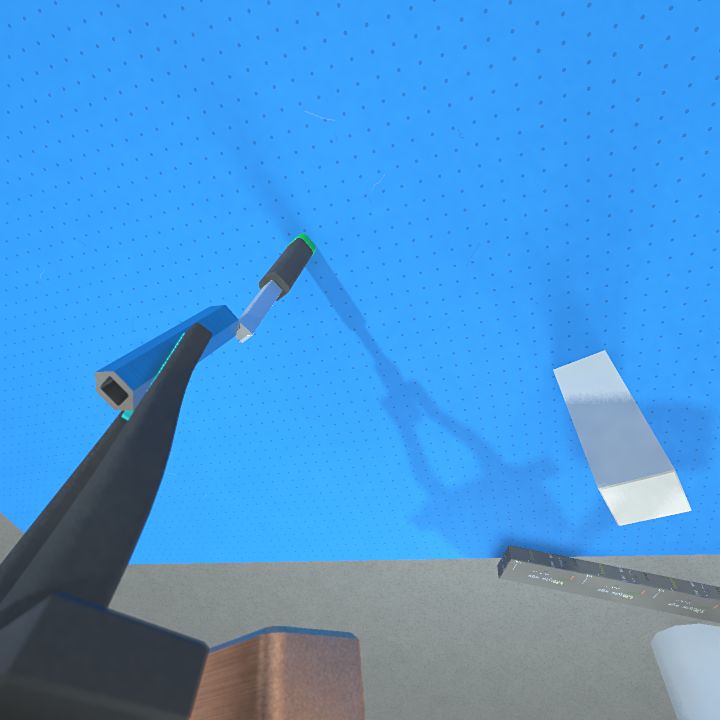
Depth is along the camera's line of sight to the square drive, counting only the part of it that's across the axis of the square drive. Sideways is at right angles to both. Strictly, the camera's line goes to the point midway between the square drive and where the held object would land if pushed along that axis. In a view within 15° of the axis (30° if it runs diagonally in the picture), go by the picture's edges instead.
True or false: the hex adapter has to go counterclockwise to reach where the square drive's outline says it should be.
False.
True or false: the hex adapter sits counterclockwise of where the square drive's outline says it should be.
True.
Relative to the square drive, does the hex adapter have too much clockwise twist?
No.
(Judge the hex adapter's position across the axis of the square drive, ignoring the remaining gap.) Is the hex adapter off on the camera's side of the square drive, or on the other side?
the camera's side
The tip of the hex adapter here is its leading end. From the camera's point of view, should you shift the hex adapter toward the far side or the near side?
The far side
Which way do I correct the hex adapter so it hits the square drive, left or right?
right
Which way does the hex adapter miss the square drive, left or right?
left
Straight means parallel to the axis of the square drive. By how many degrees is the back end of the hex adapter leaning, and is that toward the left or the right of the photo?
12°, toward the left.
